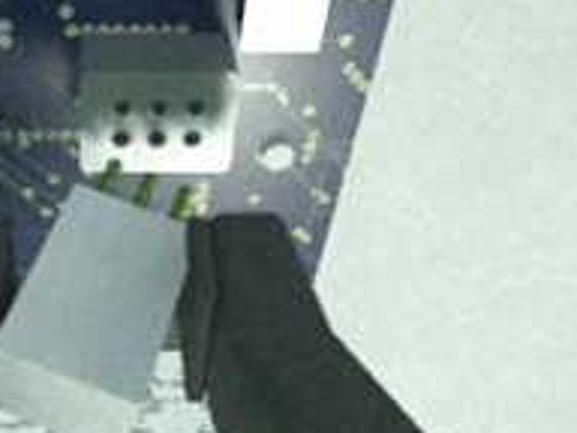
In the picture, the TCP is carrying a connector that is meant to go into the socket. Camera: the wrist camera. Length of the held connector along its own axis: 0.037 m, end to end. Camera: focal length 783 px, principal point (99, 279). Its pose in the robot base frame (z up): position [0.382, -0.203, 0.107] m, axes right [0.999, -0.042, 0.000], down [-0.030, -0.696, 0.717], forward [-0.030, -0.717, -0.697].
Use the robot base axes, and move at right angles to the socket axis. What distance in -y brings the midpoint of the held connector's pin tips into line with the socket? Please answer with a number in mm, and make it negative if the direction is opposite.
-4.7

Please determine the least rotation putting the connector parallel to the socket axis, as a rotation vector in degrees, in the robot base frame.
[1, 17, 0]

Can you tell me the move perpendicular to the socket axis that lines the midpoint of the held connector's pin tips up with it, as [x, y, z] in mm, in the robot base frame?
[2.0, 4.7, 0.0]

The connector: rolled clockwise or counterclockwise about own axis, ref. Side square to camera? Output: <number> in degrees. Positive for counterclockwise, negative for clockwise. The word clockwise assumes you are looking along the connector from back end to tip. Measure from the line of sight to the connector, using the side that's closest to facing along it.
1.7

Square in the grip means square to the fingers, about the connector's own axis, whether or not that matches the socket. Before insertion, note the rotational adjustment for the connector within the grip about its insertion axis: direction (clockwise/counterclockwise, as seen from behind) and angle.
Counterclockwise, 13.3°

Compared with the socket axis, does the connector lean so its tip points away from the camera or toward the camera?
away

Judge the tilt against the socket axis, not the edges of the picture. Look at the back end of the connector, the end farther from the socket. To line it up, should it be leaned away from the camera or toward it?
Away

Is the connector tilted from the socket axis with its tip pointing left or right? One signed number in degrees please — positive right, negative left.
16.6

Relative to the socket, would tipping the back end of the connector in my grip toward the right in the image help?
Yes

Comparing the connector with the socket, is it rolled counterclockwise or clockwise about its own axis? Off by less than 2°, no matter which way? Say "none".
clockwise

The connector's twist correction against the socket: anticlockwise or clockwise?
The twist correction is anticlockwise.

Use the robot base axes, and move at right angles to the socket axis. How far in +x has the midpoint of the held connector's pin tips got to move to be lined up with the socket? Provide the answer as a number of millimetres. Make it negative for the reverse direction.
2.0

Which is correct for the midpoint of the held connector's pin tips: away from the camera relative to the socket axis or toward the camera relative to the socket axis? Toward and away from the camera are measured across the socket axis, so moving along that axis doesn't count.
away
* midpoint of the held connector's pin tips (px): (145, 190)
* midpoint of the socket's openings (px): (157, 125)
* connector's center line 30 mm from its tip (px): (78, 353)
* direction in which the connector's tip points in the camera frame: [0.29, -0.68, 0.67]
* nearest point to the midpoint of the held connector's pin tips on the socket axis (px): (160, 162)
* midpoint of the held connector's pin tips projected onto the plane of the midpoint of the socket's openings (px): (143, 152)
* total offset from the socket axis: 5.1 mm
